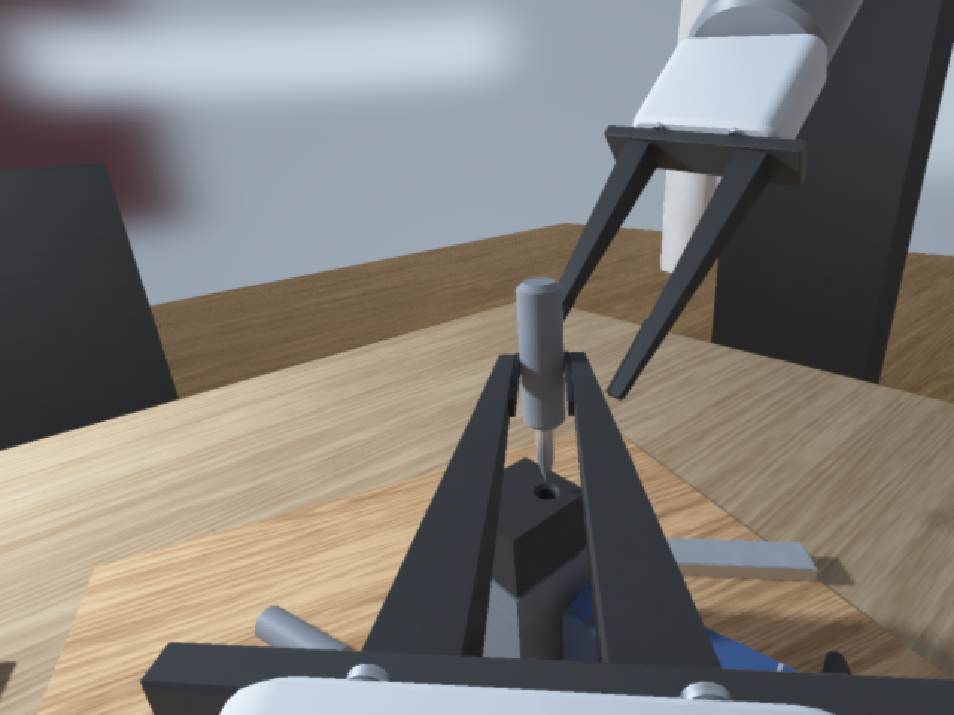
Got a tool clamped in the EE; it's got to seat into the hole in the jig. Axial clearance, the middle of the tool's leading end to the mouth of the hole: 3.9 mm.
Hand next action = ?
It's lined up and straight, so guide it straight in.
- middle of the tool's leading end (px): (546, 481)
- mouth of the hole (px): (546, 491)
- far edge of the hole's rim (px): (546, 485)
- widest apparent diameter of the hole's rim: 20 px
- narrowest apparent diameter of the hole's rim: 12 px
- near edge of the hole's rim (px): (547, 497)
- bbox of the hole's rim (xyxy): [537, 485, 556, 497]
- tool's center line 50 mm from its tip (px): (541, 343)
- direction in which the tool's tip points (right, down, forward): [0.08, 0.93, 0.36]
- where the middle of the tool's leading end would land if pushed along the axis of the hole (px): (546, 490)
